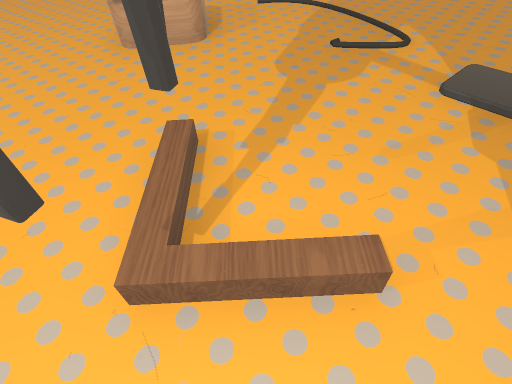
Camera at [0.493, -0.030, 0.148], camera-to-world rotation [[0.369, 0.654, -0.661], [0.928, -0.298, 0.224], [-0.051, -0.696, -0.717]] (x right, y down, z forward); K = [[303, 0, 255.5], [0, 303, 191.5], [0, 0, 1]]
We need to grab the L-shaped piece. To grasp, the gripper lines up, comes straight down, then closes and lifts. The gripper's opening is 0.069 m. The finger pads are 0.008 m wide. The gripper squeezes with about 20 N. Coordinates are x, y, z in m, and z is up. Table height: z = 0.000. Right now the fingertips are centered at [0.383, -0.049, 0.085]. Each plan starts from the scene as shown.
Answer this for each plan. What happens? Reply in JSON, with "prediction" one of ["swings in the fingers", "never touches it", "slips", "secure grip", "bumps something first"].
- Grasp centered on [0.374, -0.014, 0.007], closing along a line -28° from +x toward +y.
{"prediction": "bumps something first"}
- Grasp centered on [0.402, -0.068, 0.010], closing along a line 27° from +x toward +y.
{"prediction": "slips"}
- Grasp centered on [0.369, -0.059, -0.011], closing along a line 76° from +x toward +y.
{"prediction": "bumps something first"}
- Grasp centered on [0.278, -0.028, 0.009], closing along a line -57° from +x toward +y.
{"prediction": "slips"}
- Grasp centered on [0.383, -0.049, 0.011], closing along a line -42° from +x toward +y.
{"prediction": "secure grip"}
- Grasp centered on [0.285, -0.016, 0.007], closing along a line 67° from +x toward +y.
{"prediction": "secure grip"}
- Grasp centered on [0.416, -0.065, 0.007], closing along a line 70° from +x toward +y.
{"prediction": "never touches it"}
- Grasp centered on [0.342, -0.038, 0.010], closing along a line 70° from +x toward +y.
{"prediction": "secure grip"}
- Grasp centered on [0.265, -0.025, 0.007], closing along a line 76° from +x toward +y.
{"prediction": "never touches it"}
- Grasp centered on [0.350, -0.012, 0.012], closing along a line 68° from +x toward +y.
{"prediction": "bumps something first"}
